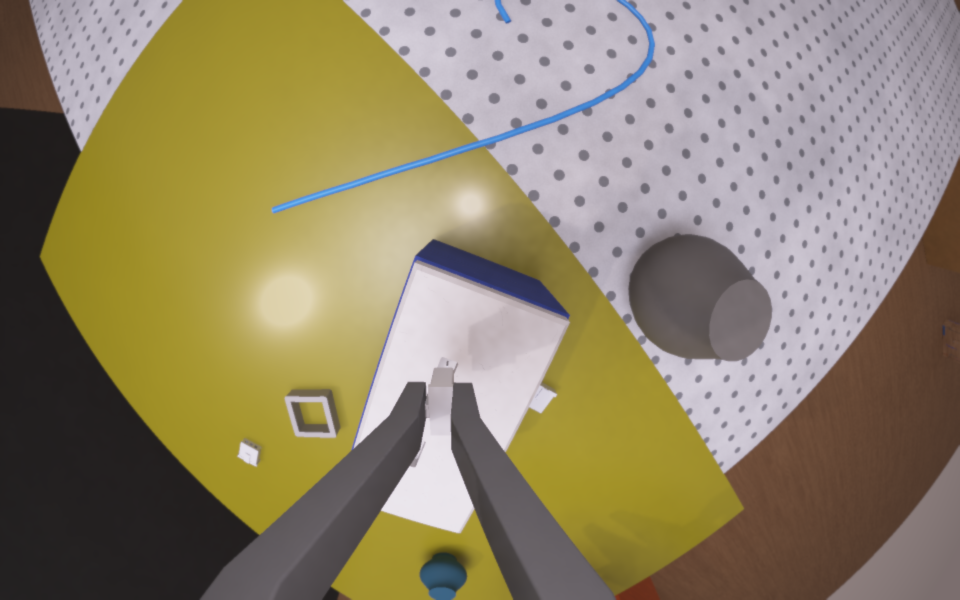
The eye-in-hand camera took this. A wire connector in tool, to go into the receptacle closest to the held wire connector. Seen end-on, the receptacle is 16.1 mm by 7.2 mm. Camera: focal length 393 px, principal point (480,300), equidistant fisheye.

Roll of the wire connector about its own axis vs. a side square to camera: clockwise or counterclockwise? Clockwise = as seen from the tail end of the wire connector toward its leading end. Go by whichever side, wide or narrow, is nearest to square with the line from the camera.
counterclockwise
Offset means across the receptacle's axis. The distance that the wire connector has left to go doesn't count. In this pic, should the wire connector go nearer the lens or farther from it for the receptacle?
Farther
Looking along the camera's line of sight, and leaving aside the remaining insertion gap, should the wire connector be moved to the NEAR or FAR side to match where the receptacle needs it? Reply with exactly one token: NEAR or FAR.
FAR
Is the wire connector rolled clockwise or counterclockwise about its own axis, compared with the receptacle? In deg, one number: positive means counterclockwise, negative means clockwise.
21
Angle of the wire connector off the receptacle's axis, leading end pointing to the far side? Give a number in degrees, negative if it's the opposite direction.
0
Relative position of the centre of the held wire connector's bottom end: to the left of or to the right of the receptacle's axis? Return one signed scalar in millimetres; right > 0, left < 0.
1
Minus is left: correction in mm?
-1 mm
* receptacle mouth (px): (443,377)
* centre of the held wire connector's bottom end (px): (444,388)
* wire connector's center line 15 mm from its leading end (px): (441,410)
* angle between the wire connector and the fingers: 0°
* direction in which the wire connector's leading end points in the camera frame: [-0.02, -0.24, 0.97]
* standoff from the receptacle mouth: 20 mm
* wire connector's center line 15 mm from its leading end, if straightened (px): (441,410)
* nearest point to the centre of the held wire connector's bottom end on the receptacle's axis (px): (439,401)
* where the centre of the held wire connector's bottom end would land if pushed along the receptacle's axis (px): (447,364)
